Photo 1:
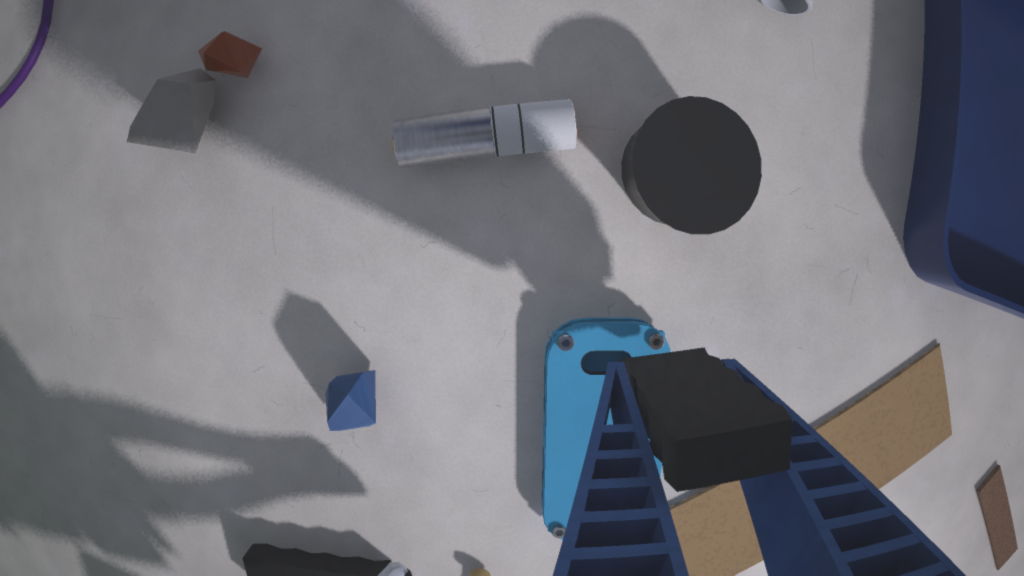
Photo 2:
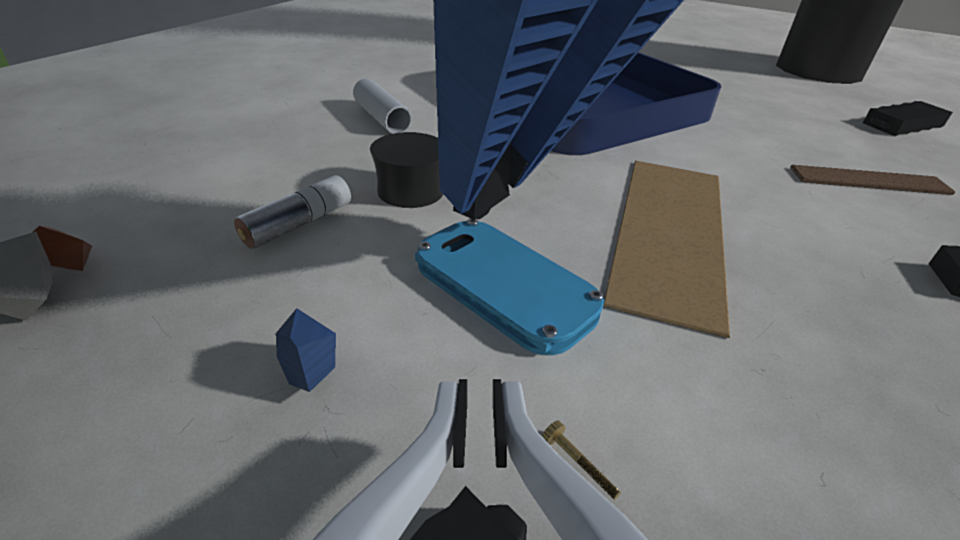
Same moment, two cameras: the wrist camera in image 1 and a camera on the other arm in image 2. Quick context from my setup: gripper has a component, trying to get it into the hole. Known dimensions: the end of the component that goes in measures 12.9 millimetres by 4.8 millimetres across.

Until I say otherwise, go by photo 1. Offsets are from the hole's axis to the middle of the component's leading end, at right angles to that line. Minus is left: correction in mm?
-14 mm
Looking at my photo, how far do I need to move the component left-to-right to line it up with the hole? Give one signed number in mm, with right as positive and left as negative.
-14 mm
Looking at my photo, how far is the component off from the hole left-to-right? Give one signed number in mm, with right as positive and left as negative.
+14 mm
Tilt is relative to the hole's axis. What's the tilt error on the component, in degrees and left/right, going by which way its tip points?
2° right
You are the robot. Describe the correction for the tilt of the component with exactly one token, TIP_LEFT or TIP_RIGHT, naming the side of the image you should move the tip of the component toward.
TIP_LEFT
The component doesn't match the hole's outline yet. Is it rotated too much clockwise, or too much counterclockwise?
It's rotated too much counterclockwise.
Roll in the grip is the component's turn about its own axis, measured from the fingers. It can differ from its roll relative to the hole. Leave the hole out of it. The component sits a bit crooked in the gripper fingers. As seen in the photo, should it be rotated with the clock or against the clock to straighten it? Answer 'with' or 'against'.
with
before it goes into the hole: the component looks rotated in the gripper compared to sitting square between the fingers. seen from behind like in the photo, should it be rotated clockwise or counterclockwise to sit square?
clockwise
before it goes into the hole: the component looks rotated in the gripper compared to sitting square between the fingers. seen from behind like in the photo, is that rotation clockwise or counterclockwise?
counterclockwise
